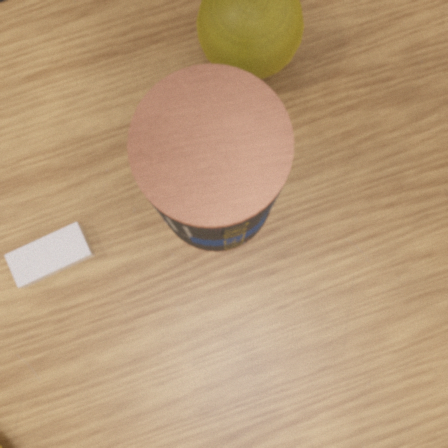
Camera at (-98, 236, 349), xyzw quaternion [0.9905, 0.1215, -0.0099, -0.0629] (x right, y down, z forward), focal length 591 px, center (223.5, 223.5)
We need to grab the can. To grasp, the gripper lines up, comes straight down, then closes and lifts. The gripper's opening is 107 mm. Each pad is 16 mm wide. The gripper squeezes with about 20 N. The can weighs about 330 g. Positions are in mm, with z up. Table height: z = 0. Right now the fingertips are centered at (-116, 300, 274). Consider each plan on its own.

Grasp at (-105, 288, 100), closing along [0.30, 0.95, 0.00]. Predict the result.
It's held firmly, and lifts cleanly.

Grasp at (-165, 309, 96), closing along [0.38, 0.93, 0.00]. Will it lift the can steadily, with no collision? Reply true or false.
false

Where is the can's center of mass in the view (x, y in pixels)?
(213, 175)

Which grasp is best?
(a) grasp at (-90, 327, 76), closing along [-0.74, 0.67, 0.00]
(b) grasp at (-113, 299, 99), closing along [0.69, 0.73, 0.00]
(b)

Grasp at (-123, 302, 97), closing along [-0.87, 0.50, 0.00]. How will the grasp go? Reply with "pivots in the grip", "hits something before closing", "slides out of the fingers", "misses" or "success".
success

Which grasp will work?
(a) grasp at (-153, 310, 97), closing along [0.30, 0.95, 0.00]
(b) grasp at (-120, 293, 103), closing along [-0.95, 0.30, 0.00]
(b)

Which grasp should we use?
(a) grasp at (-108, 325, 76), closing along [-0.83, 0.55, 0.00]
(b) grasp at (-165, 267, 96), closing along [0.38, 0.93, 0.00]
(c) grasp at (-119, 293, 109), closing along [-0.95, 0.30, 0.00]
(c)

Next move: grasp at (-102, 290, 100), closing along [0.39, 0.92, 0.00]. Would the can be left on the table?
No.
